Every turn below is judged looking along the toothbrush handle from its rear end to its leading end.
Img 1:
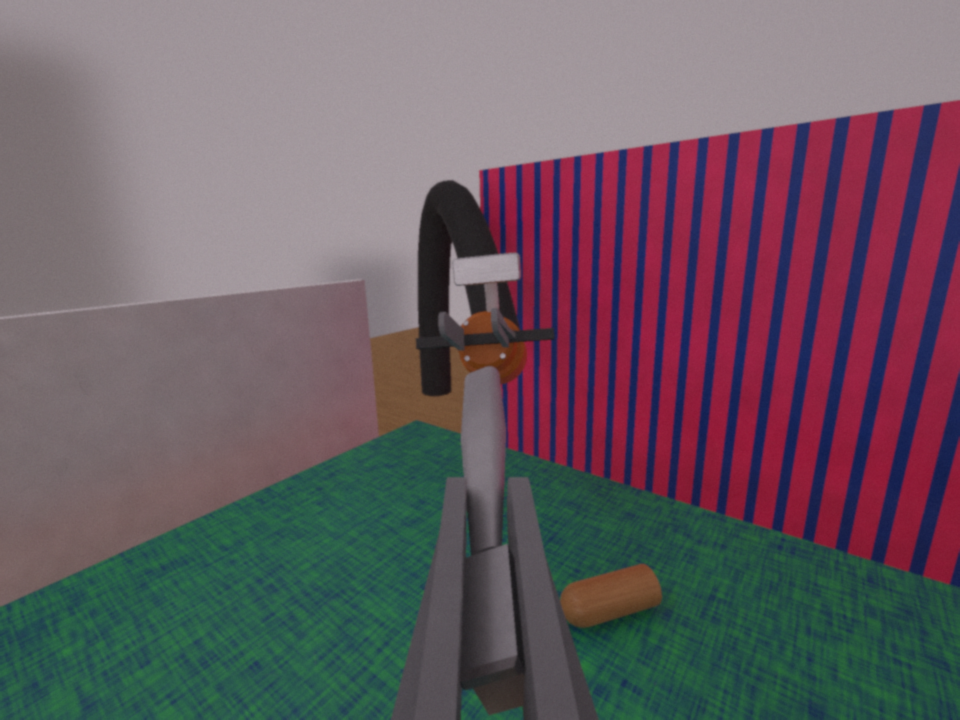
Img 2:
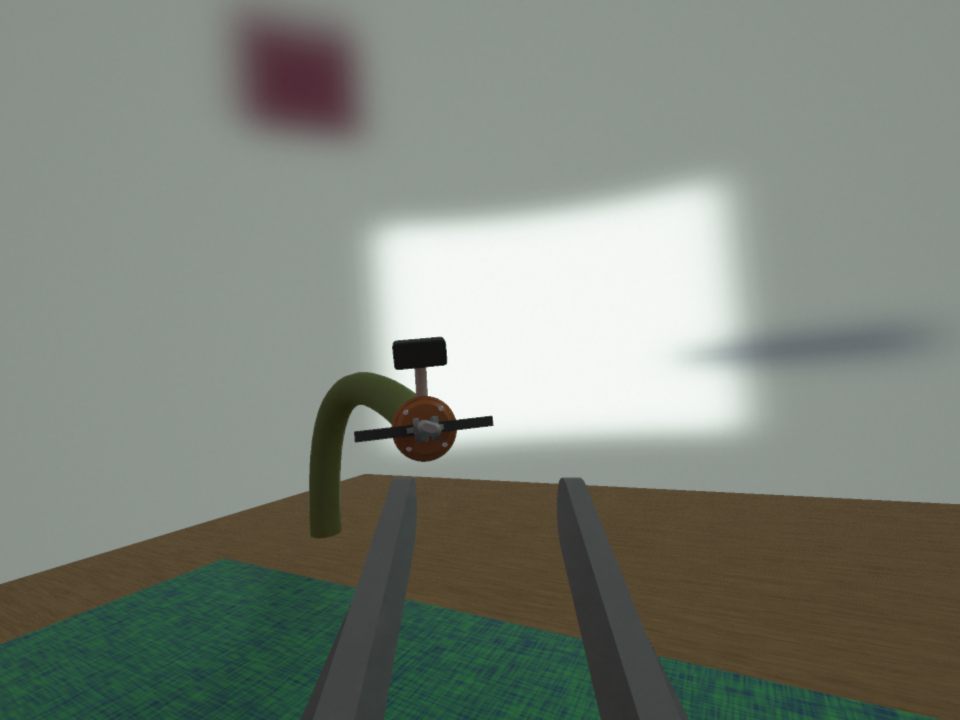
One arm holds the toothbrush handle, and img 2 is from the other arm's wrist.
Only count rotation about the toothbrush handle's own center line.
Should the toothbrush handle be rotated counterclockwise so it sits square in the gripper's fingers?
No
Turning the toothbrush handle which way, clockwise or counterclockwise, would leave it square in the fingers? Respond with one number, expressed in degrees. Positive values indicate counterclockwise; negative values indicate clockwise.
-23
